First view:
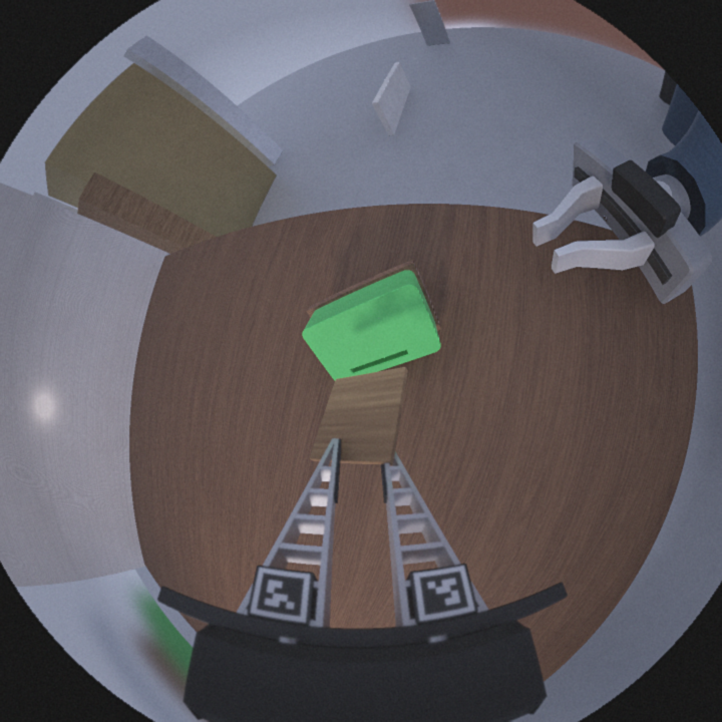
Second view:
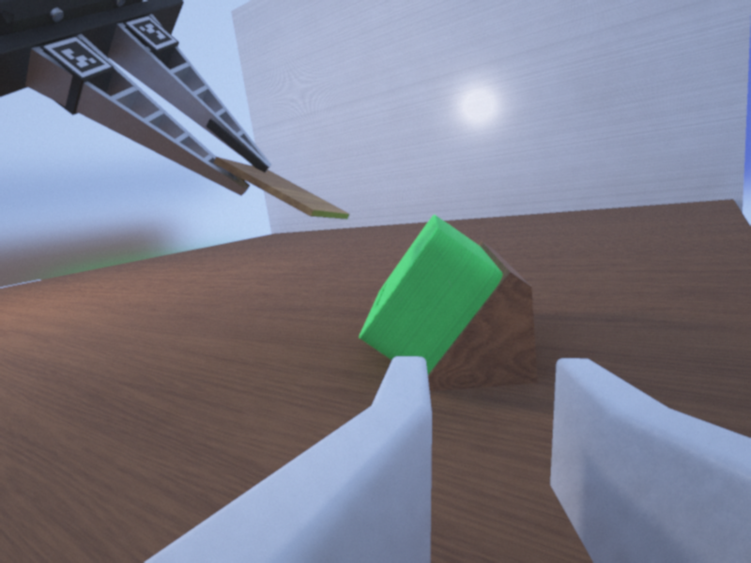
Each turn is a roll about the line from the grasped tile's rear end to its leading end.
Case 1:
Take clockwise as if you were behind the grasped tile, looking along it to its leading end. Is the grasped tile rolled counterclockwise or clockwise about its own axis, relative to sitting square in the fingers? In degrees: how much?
30° counterclockwise

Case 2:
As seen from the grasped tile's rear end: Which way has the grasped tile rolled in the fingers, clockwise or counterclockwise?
Counterclockwise

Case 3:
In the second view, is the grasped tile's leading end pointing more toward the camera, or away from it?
Toward

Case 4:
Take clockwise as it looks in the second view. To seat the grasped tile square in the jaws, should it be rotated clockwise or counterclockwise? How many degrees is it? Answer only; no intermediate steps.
30° counterclockwise
